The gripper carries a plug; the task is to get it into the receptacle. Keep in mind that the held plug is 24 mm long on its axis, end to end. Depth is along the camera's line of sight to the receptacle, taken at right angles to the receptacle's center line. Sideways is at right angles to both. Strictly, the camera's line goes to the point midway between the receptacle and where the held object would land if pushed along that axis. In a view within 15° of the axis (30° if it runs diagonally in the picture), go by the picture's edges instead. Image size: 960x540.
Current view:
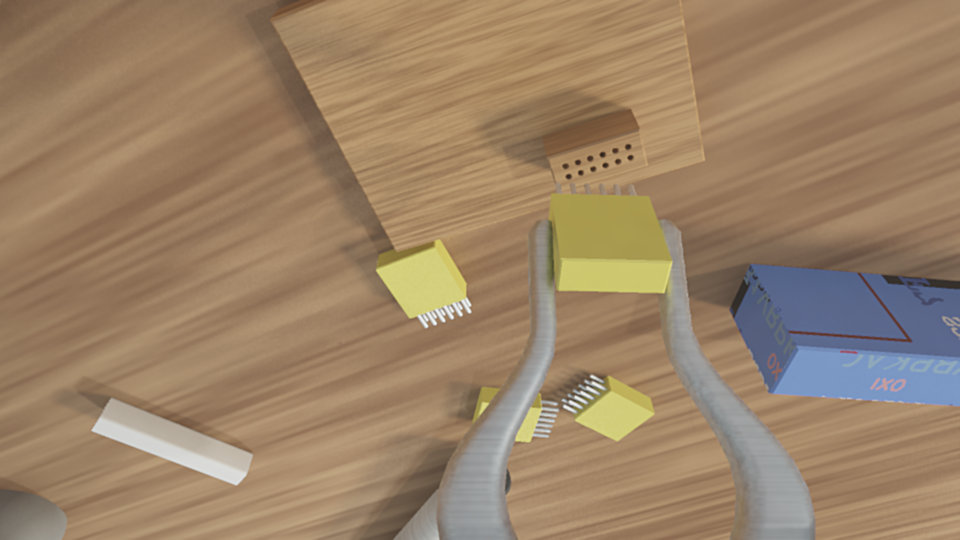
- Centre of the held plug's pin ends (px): [593, 191]
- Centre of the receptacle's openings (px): [597, 162]
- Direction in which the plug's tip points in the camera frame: [0.01, -0.62, 0.78]
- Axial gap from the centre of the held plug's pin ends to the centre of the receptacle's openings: 17 mm
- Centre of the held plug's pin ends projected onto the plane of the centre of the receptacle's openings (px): [580, 147]
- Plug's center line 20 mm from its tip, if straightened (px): [612, 260]

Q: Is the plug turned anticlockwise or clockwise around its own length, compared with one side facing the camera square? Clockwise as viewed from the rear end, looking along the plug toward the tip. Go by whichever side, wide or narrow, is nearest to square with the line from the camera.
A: Clockwise

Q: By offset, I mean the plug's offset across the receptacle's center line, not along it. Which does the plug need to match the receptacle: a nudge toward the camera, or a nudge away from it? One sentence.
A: It needs a nudge away from the camera.

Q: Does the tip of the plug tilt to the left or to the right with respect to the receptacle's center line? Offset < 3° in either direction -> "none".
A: none

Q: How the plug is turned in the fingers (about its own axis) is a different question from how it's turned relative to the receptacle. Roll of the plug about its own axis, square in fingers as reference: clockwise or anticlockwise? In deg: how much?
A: Clockwise, 1°

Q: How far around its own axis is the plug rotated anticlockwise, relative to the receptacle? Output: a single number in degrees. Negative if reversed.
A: -21
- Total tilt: 1°
